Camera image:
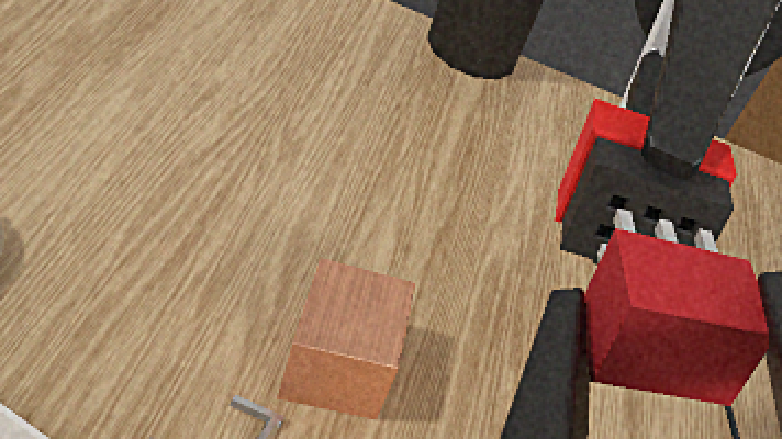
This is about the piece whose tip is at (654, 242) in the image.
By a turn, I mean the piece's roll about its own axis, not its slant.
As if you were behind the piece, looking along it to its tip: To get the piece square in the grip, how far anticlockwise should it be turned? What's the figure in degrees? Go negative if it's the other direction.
27.4
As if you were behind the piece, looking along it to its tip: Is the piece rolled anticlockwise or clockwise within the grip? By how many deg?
Clockwise, 27.4°
